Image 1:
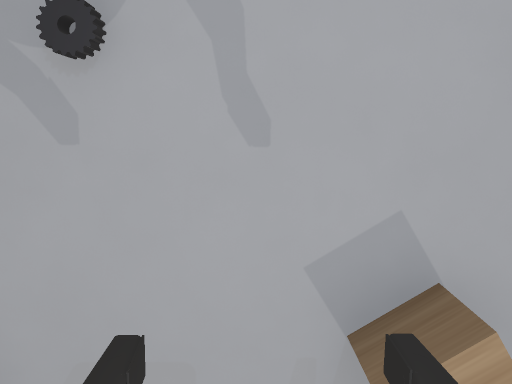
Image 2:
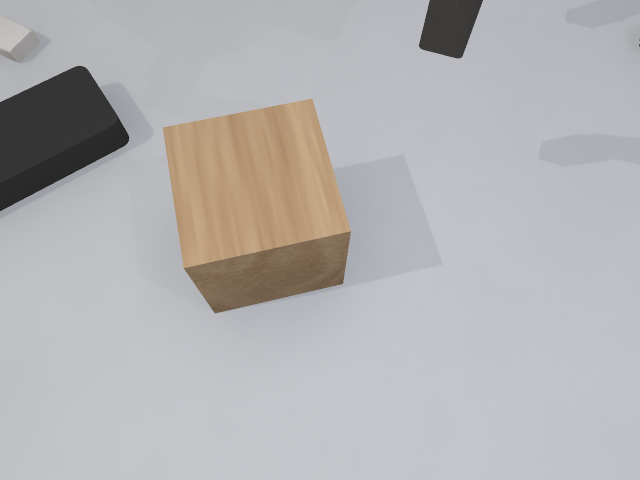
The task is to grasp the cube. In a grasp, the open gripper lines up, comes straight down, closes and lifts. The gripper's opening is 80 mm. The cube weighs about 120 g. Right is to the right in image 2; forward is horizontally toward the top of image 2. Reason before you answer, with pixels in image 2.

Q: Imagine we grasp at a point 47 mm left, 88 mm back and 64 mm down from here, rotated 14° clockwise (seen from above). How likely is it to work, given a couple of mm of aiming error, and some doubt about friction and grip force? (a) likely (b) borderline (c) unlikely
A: Open fingertips: (278, 333) and (384, 174)
Their height above the table: 32 mm
Way in: clear.
The fingers overlap it by 26 mm from their tips.
They meet a corner or a slope.
That's too steep for friction to hold.
Answer: c
